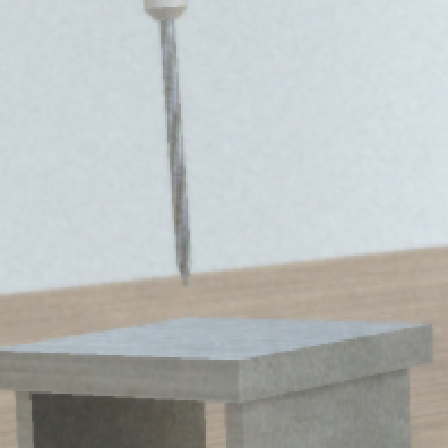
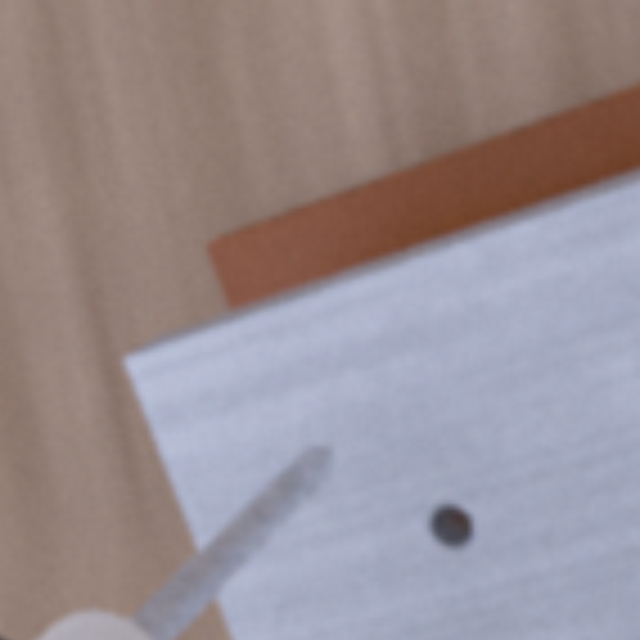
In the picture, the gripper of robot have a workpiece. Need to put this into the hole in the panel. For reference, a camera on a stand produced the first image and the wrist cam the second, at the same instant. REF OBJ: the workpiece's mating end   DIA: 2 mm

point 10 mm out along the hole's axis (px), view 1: (211, 272)
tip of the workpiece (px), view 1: (186, 286)
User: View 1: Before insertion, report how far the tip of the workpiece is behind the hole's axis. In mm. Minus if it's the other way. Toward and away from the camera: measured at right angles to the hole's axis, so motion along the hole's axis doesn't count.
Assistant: -7.5
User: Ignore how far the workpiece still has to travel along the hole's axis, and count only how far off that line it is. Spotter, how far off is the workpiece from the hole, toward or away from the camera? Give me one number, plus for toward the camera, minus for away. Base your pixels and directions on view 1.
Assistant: +7.5 mm
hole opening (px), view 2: (451, 528)
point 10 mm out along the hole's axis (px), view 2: (404, 583)
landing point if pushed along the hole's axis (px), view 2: (375, 408)
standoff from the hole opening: 8.7 mm
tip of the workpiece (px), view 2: (330, 449)
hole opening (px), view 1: (213, 344)
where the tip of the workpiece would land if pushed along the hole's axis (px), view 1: (188, 350)
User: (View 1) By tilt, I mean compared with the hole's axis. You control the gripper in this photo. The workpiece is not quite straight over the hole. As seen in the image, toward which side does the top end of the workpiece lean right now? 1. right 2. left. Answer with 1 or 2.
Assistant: 2
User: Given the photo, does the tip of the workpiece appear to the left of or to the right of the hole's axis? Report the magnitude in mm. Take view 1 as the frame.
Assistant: left, 3.5 mm
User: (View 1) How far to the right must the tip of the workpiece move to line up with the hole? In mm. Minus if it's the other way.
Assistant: 3.5
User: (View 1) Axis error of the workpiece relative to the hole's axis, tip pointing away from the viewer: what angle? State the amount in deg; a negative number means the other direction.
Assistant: -1
